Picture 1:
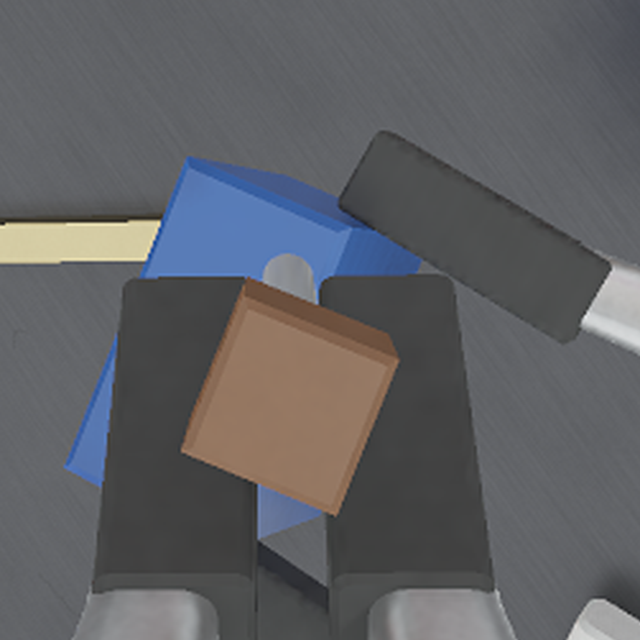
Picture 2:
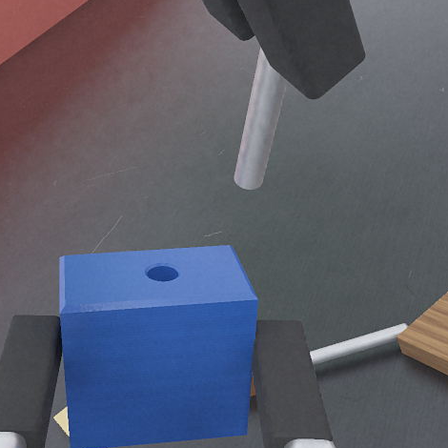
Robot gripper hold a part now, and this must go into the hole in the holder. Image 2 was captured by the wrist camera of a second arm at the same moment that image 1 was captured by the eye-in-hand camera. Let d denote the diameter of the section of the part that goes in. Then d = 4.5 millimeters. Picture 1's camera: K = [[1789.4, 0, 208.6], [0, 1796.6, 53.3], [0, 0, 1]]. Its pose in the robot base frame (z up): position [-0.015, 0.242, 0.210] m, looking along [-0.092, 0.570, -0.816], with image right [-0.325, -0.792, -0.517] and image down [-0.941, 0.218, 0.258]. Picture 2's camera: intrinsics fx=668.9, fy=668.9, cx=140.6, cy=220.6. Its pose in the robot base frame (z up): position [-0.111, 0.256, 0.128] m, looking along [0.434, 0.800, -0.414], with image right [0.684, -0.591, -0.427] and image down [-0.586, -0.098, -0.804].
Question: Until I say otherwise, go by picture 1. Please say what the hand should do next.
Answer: Swing the part's back end 7 degrees toward the top of the picture and 19 degrees to the far side, pivoting on its tip. Shift the part 5.0 mm toward the bottom of the picture and 17.0 mm to the far side. Then guide it straight in.
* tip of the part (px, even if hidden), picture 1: (287, 279)
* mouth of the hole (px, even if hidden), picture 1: (206, 333)
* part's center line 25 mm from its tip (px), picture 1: (288, 314)
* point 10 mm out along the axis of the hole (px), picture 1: (170, 335)
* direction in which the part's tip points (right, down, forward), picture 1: [0.04, 0.02, 1.00]
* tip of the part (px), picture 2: (247, 182)
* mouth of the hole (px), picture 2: (162, 271)
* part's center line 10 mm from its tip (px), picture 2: (258, 132)
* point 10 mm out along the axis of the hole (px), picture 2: (163, 225)
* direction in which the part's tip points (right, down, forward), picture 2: [-0.05, 0.69, 0.72]
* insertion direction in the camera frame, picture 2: [0.01, 0.89, 0.45]
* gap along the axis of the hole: 23.8 mm
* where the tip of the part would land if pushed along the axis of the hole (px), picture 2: (239, 307)
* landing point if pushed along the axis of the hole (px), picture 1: (363, 281)
